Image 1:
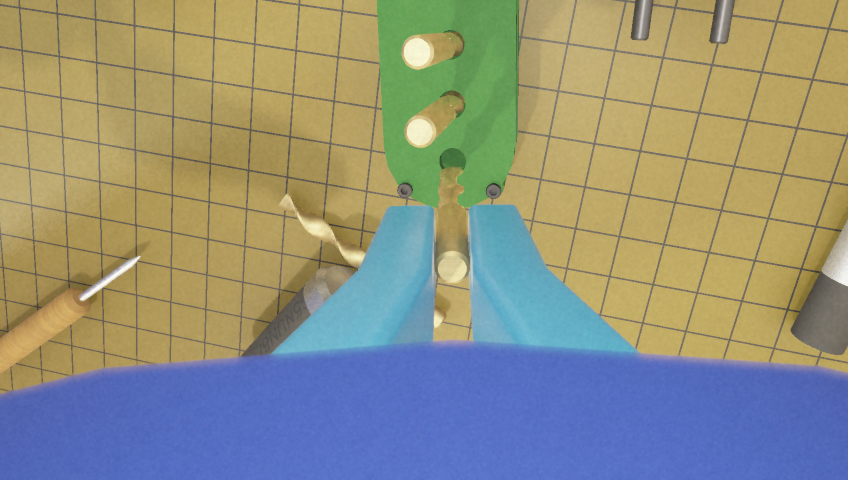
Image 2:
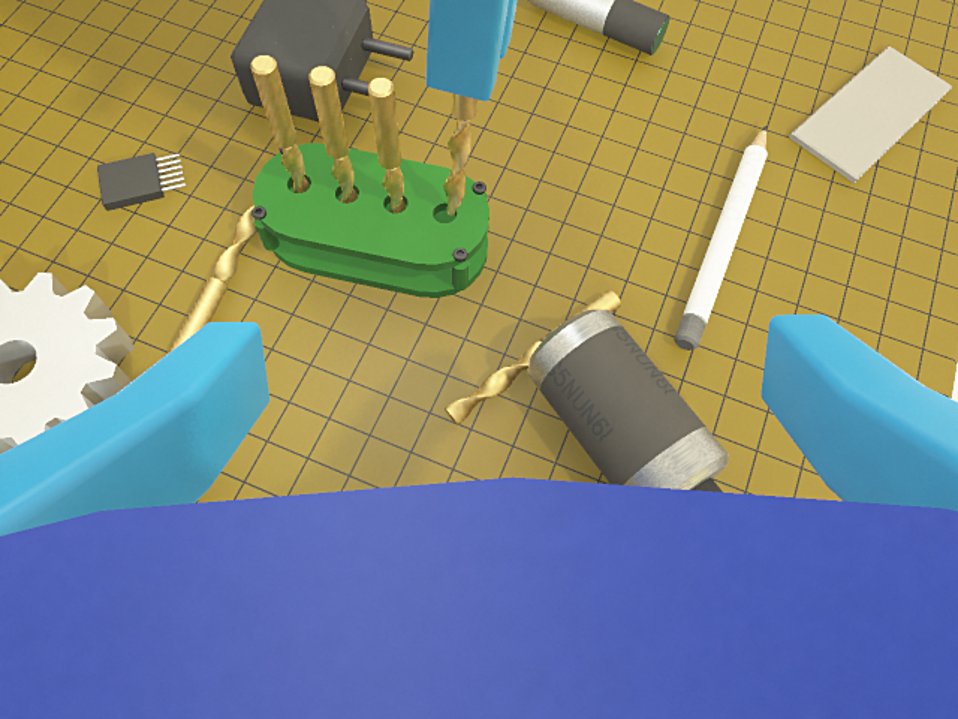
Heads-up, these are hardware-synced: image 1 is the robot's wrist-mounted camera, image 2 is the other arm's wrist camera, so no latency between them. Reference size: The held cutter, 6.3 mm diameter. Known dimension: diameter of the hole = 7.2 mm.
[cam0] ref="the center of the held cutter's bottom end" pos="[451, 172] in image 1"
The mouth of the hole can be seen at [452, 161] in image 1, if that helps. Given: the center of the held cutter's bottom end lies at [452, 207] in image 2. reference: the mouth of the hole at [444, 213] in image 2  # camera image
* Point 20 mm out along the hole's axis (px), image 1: [441, 177]
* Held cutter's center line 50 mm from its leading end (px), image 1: [451, 242]
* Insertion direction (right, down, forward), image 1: [0.17, -0.30, 0.94]
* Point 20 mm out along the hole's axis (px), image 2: [443, 169]
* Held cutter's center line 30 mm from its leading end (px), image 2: [461, 128]
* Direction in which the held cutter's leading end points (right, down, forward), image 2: [-0.11, 0.52, 0.84]
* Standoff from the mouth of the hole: 3.4 mm
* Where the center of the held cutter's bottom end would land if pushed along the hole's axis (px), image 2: [452, 214]
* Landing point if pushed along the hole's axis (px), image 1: [452, 169]

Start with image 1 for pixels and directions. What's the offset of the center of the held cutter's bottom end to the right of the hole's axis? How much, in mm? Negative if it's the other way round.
+0.1

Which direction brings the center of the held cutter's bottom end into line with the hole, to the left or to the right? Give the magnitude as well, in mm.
Left, 0.1 mm

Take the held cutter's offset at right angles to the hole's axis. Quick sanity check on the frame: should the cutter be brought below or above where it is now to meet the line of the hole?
Above

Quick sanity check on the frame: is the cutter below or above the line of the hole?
Below

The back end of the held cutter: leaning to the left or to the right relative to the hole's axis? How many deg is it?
Right, 7.8°

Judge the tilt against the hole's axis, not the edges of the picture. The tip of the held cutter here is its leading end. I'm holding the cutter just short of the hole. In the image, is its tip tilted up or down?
Up

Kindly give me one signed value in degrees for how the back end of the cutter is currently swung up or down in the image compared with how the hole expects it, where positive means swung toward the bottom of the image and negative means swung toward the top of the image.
+3.5°

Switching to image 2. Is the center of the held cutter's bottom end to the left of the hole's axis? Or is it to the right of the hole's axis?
Right
